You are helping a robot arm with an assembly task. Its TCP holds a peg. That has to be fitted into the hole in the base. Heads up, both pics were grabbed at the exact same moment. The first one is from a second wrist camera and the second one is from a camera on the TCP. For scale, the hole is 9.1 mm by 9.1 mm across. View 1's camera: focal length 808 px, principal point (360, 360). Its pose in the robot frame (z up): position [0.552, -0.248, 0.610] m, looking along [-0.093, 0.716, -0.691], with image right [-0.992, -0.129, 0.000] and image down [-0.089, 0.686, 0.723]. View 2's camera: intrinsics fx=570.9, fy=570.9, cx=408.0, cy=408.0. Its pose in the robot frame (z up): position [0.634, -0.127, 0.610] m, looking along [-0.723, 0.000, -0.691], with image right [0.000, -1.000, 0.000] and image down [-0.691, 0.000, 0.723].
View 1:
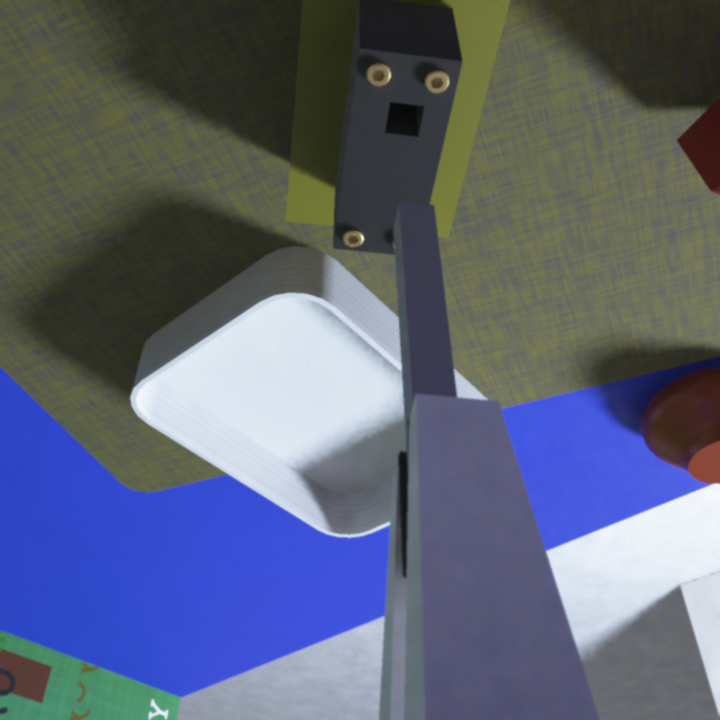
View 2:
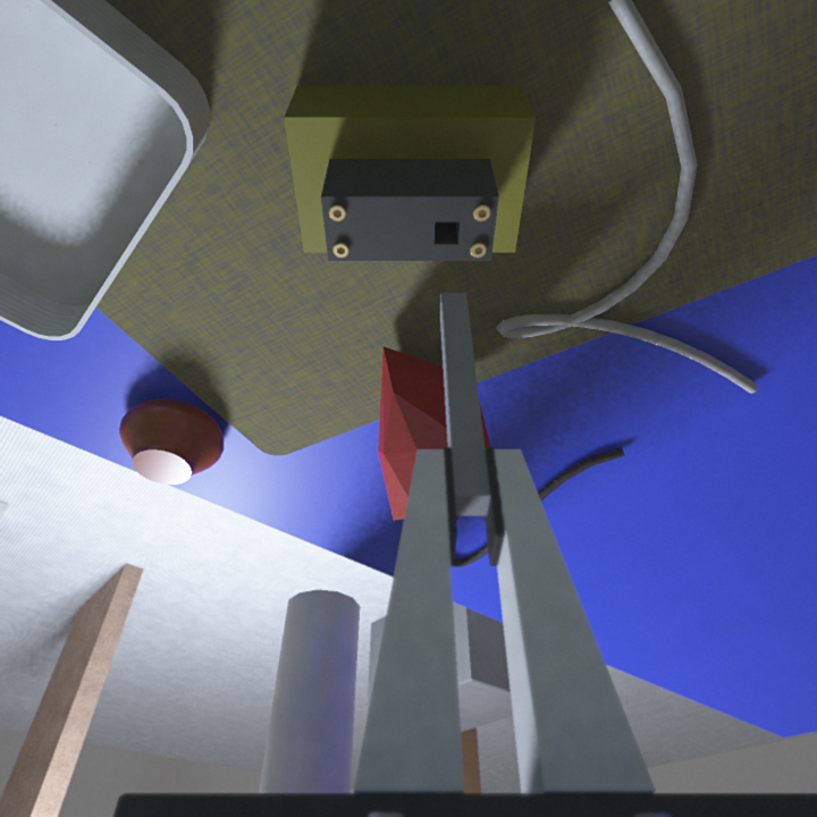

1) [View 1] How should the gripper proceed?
It's lined up and straight, so push it straight in.
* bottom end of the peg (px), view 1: (413, 217)
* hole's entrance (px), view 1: (404, 119)
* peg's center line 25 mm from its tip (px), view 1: (420, 291)
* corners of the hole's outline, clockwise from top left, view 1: (390, 101), (424, 106), (418, 137), (384, 133)
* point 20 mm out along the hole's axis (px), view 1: (407, 161)
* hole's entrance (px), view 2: (446, 233)
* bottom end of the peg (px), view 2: (453, 303)
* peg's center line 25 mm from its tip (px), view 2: (457, 355)
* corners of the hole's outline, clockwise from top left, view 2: (434, 222), (459, 222), (458, 244), (434, 244)
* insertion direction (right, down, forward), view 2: [0.00, -0.72, 0.69]
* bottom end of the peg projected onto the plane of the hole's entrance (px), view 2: (446, 234)
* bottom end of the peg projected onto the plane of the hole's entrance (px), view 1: (406, 119)

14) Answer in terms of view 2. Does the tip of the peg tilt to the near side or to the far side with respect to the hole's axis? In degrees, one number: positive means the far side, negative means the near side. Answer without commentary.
0
